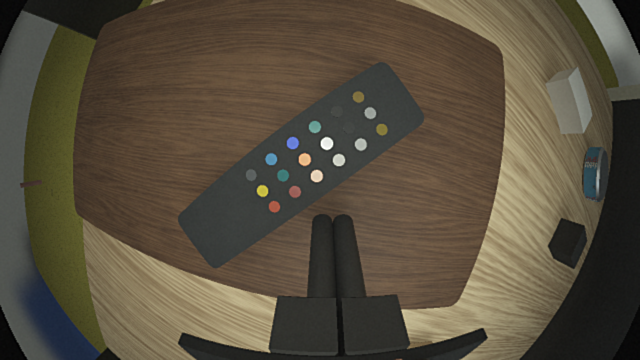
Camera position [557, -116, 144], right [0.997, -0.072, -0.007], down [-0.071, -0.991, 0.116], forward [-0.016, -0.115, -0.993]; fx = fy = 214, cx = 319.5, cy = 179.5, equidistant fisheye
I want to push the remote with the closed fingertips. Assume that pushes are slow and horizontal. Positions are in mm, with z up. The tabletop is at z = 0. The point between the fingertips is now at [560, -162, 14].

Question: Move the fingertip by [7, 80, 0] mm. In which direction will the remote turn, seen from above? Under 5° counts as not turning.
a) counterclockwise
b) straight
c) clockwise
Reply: a

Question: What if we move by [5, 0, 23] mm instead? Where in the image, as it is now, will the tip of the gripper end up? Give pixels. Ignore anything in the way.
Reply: [344, 241]
